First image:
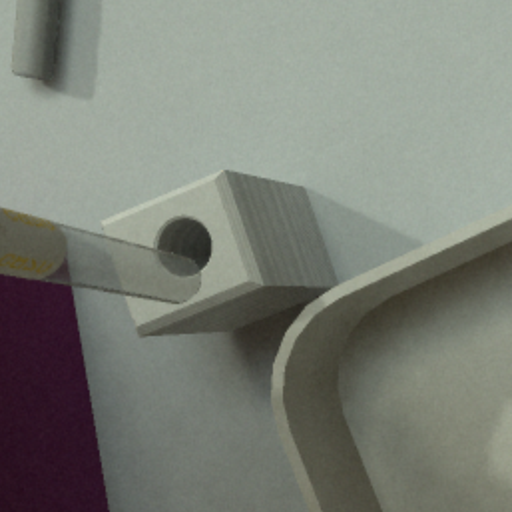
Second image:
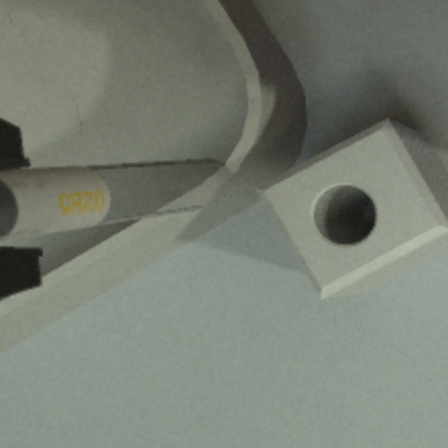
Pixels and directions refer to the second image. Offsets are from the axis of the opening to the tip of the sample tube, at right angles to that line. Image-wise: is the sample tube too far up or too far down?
Too far up
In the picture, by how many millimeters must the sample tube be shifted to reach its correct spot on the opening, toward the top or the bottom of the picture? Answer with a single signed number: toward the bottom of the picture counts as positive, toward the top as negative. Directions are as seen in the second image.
+3 mm
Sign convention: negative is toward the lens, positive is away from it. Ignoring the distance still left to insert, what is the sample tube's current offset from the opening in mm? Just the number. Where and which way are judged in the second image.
15
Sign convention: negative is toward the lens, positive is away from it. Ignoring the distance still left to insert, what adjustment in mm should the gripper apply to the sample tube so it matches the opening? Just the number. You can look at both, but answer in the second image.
-15
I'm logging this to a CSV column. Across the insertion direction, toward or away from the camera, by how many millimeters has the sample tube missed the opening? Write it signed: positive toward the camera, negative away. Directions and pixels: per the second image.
-15
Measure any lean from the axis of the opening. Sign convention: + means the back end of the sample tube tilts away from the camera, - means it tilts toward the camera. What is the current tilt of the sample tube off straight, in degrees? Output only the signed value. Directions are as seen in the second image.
+3
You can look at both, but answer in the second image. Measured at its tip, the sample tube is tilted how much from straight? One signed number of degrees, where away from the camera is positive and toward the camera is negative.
-3°
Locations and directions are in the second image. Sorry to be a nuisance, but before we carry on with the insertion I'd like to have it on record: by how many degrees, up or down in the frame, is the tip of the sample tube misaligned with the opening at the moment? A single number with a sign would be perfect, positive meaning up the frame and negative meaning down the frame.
+7°
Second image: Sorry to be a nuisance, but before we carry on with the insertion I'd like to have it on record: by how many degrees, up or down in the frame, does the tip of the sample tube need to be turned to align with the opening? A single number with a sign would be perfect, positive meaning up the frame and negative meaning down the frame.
-7°
